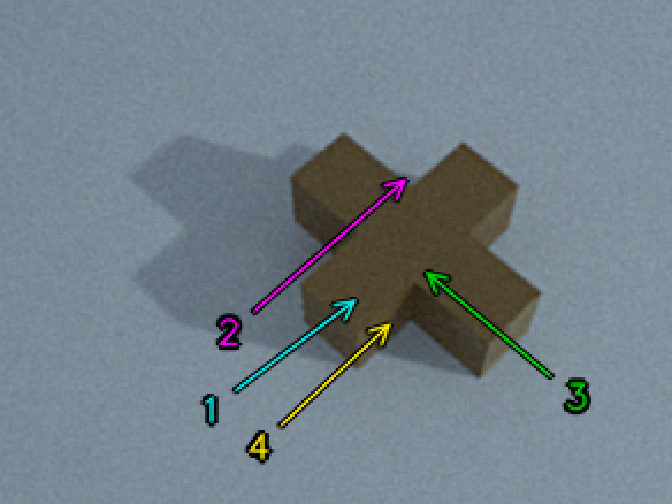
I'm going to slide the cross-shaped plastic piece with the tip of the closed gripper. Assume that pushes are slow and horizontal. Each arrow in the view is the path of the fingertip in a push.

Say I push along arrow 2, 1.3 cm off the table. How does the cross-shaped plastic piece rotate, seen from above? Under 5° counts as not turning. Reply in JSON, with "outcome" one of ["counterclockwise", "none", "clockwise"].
{"outcome": "clockwise"}
